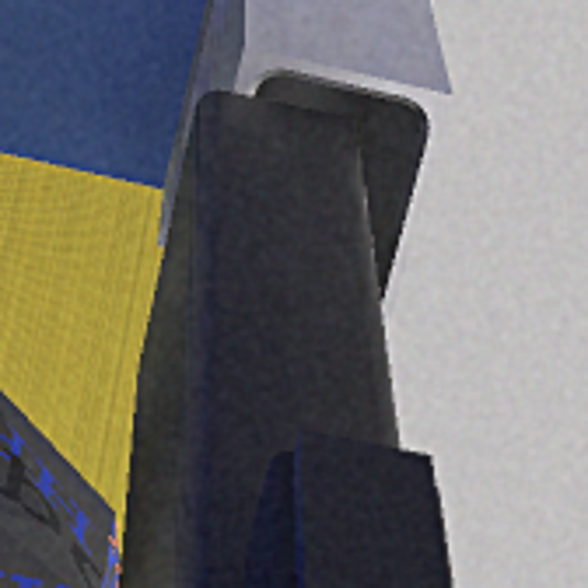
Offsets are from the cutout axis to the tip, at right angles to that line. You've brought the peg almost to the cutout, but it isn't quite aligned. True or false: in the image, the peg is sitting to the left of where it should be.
True
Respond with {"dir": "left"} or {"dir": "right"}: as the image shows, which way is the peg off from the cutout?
{"dir": "left"}
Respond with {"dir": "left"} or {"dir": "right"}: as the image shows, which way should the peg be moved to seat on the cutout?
{"dir": "right"}
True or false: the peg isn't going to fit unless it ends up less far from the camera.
True
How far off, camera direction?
1 mm too far from the camera.
